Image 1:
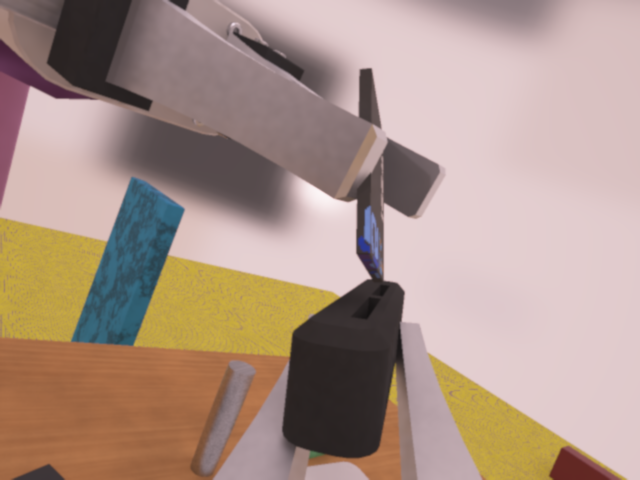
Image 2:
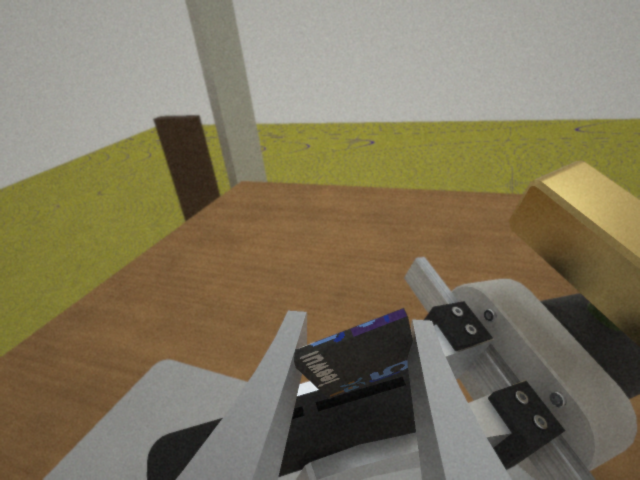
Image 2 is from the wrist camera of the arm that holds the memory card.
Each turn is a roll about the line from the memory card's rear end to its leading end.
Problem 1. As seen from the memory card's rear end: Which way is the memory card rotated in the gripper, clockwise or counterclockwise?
counterclockwise
